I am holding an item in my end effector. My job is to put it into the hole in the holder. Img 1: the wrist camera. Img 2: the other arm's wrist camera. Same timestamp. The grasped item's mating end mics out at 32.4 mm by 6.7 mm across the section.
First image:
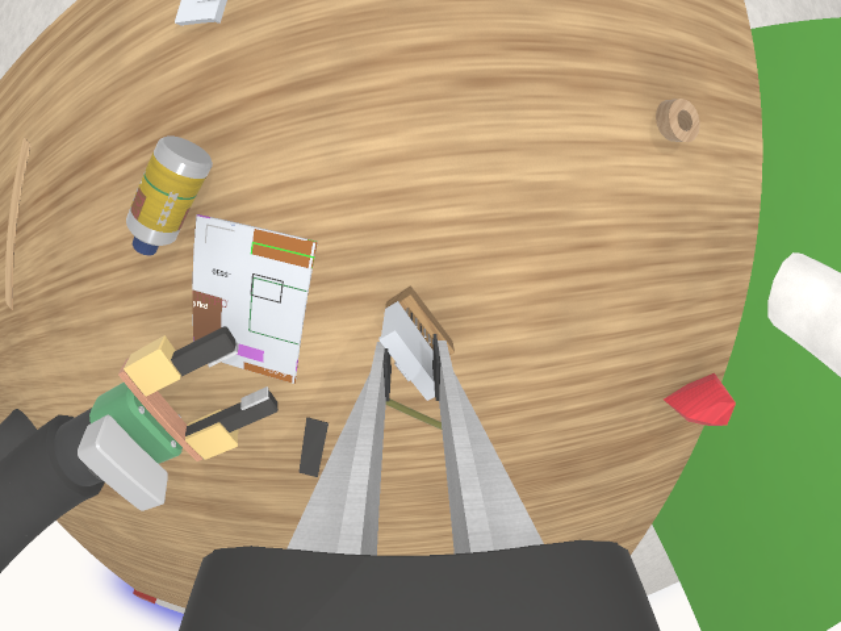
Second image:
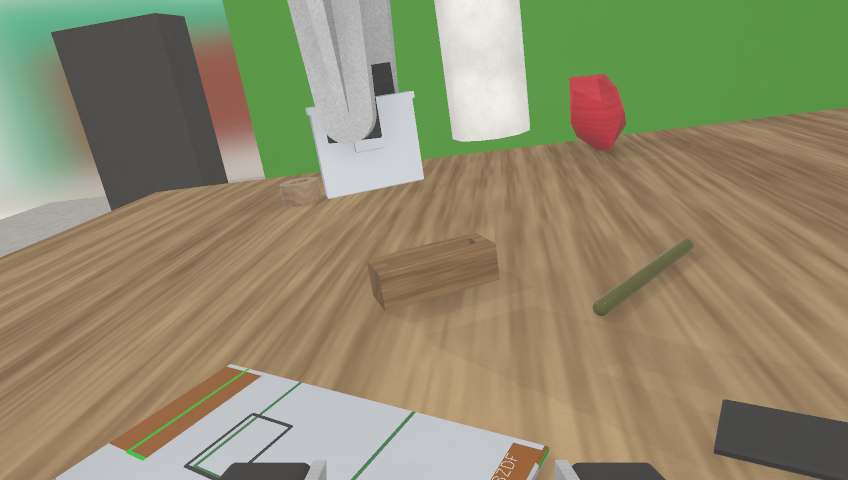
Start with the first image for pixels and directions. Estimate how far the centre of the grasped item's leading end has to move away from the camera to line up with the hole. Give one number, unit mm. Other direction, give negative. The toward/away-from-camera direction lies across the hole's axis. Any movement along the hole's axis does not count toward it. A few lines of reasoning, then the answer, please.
The first image: leading end at [411, 332], hole at [421, 333]
The second image: leading end at [375, 187], hole at [430, 251]
Let g be the gap along the axis, d the offset away from the first image's camera, and s the offset to the right in the first image
s ≈ -4.6 mm
In the first image it looks -0.6 mm out along the axis: 0.48 g + 0.88 d + 0.02 s = -0.6
In the second image it looks 23.6 mm out along the axis: 0.94 g - 0.09 d + 0.32 s = 23.6
Solving: g = 25.3 mm, d = -14.4 mm
Answer: 14.4
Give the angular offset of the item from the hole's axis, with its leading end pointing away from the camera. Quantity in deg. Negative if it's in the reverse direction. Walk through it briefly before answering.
Leading end at [411, 332]
20 mm back along its center line: [411, 356]
If it were straight, that would be at [411, 355]
The difference has a component of 0.0 px further from the camera
At about 2.11 px/mm, that's 0.0 / 2.11 = 0.0 mm
Its back end leans asin(0.0 / 20) = 0° that way
Answer: 0
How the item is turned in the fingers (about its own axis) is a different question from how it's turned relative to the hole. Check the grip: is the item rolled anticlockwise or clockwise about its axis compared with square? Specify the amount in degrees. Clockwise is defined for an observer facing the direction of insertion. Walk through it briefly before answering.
Across its leading end, its midline runs from [405, 335] to [417, 328]
Square in the fingers, that would run from [404, 332] to [418, 332]
So it's rolled about 32° anticlockwise
Answer: anticlockwise, 32°
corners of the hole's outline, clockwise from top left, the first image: [397, 314], [408, 307], [443, 351], [432, 357]
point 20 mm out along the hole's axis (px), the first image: [422, 352]
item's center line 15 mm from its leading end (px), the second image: [367, 142]
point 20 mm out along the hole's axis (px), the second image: [422, 195]
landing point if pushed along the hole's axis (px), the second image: [387, 258]
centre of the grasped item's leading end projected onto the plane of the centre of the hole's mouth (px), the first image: [411, 309]
